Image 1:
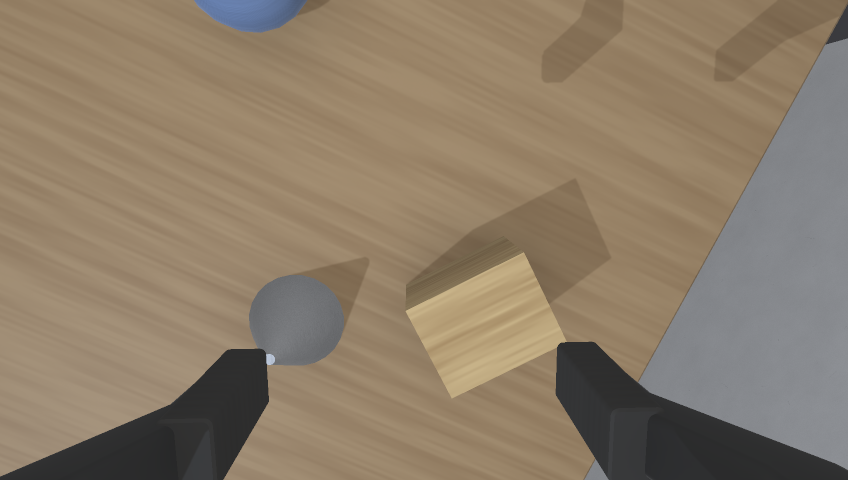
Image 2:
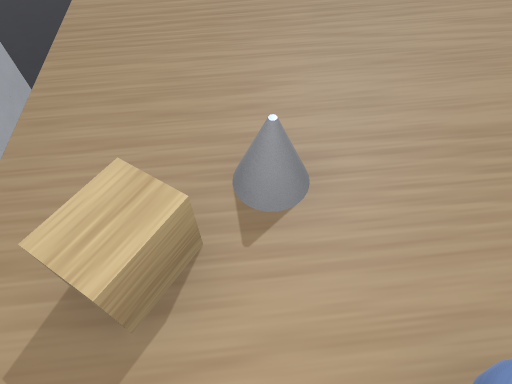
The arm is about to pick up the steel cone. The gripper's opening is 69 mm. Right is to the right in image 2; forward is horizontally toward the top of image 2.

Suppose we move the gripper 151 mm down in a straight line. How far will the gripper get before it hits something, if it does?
About 99 mm
